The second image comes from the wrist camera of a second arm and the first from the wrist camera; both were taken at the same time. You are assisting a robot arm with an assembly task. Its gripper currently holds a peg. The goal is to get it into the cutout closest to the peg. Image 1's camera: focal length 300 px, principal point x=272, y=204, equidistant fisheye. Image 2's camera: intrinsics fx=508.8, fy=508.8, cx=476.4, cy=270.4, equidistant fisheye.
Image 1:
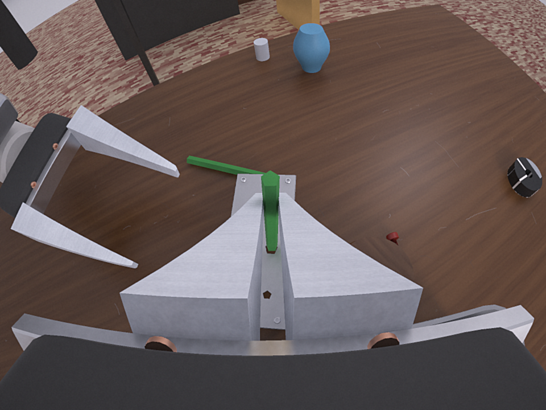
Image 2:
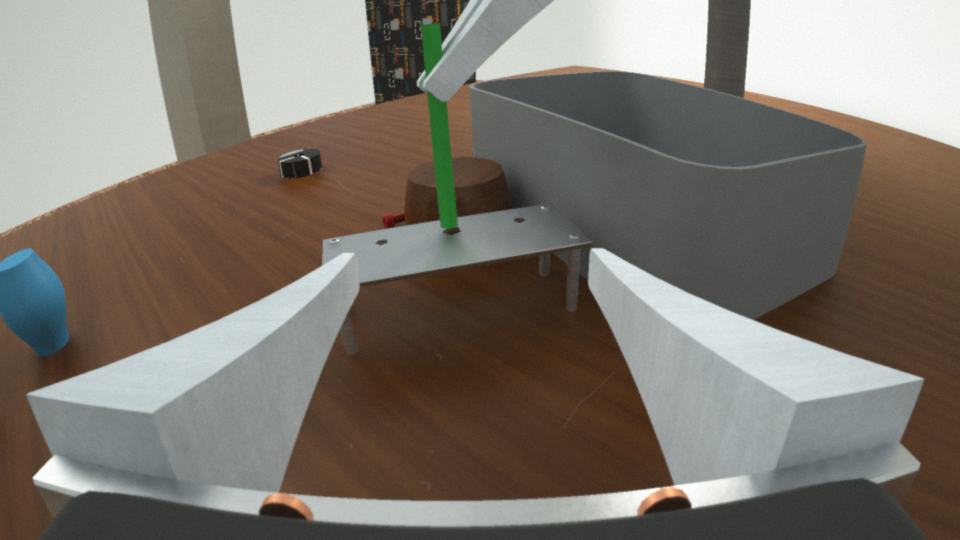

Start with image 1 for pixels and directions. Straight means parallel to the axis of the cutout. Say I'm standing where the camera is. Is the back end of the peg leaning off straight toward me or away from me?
Toward

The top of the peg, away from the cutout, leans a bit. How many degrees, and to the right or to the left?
5° to the right
